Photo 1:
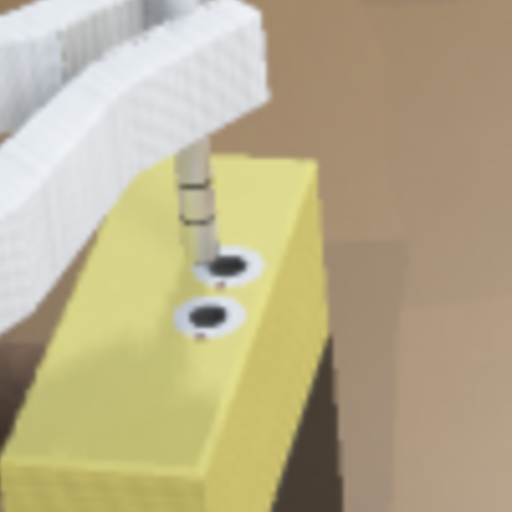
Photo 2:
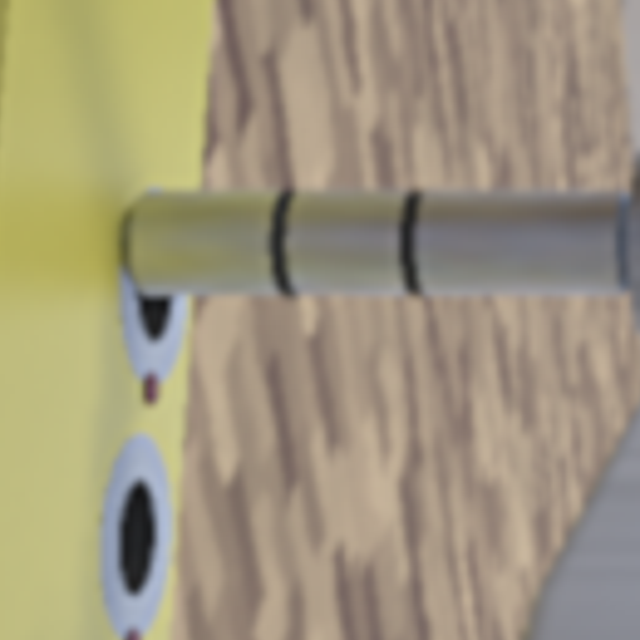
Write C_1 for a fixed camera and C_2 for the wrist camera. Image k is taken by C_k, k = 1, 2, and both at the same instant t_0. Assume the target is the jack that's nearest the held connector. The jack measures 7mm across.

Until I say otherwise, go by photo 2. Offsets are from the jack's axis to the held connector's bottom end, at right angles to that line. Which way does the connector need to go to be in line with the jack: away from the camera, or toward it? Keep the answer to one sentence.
It needs to go away from the camera.
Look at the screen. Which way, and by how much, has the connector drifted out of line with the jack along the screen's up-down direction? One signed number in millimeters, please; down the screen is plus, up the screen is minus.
-2.7 mm
